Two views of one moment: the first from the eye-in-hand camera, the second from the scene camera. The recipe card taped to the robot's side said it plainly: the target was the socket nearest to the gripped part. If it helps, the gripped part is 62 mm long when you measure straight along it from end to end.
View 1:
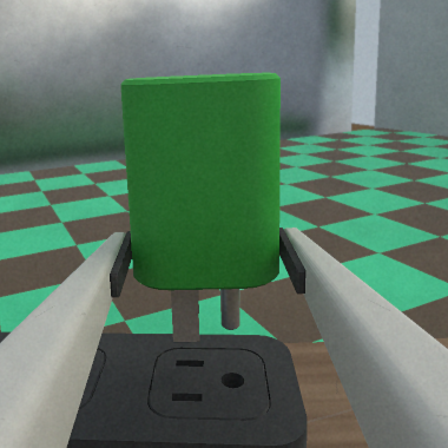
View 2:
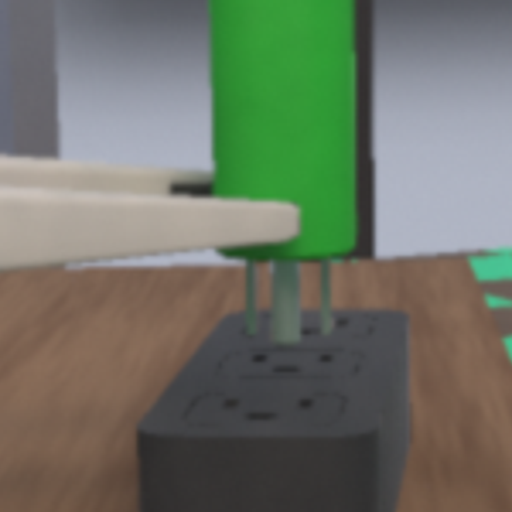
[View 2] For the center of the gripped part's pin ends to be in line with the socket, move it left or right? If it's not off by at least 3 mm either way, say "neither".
left
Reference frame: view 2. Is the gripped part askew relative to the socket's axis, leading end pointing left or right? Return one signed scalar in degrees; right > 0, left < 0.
0
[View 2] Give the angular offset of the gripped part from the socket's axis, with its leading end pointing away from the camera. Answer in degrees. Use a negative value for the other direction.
0
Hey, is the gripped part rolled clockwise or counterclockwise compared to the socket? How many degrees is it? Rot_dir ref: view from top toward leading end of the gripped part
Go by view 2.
counterclockwise, 3 degrees
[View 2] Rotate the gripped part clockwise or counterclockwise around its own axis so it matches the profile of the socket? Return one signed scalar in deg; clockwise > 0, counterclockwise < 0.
+3
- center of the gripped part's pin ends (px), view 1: (207, 326)
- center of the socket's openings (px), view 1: (208, 379)
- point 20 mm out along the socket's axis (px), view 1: (206, 306)
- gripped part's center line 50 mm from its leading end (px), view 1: (201, 129)
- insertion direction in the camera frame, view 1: [0.04, 0.98, 0.21]
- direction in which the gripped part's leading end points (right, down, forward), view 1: [0.04, 0.98, 0.21]
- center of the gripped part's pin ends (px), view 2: (288, 338)
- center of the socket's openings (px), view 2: (264, 409)
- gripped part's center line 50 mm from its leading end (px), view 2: (283, 38)
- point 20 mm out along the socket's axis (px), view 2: (262, 292)
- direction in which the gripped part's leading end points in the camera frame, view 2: [0.04, 0.98, 0.19]
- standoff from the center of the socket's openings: 0.012 m
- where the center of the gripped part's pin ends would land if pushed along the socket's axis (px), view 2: (289, 409)
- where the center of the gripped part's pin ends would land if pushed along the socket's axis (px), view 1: (208, 369)
